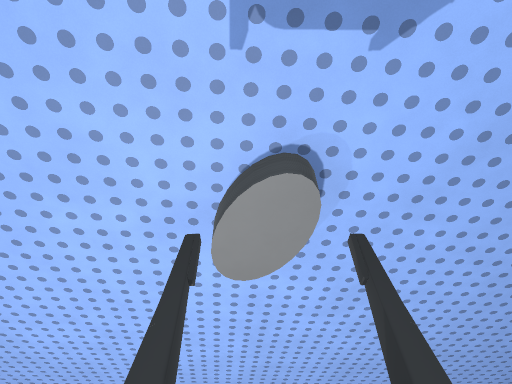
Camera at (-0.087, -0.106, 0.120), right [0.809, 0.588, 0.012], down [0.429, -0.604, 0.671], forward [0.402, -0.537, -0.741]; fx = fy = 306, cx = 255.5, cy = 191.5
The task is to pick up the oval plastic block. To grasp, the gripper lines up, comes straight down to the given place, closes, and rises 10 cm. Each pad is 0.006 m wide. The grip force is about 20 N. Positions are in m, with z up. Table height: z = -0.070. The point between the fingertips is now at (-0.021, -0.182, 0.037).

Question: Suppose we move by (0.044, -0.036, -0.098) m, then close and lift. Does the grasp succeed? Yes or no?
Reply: No
